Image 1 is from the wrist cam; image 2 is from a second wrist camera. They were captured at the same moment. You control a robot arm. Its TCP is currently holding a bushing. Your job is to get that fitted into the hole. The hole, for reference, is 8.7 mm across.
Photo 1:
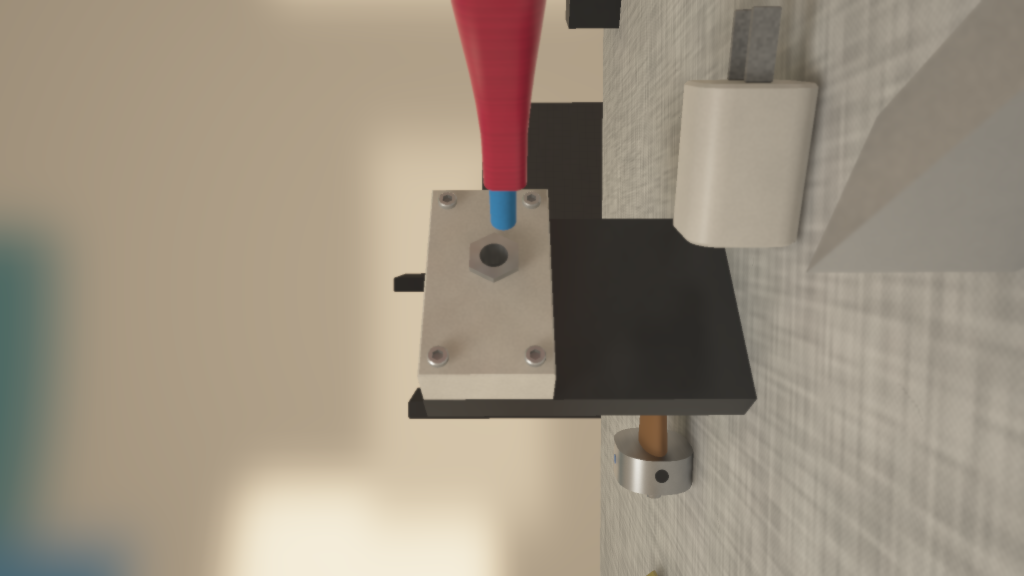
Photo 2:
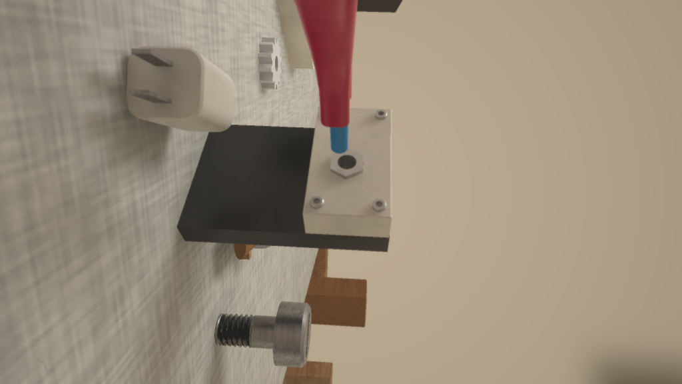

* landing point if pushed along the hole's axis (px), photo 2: [339, 166]
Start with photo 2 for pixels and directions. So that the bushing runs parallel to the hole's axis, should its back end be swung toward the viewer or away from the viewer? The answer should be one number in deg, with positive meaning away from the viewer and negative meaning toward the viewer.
2
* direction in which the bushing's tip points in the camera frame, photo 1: [0.01, 0.56, 0.83]
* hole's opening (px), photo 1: [493, 255]
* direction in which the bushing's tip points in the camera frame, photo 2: [0.01, 0.56, 0.83]
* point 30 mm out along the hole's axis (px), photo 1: [490, 189]
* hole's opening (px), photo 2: [347, 161]
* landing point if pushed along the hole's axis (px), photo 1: [504, 247]
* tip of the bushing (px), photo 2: [339, 146]
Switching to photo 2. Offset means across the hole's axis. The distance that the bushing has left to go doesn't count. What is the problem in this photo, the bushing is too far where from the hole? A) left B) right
A
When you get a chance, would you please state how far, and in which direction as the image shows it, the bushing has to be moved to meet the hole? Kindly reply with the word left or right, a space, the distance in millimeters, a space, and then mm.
right 3.3 mm
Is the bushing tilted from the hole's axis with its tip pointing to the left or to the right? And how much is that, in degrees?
0 degrees
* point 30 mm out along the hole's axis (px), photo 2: [347, 113]
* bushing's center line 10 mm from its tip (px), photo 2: [339, 131]
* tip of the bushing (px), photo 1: [503, 220]
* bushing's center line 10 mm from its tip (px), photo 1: [502, 196]
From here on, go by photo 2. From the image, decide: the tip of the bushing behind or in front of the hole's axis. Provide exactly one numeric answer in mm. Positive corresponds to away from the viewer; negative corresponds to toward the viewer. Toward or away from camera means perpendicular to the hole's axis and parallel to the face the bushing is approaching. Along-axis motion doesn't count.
-2.7
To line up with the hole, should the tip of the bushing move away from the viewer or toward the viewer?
away
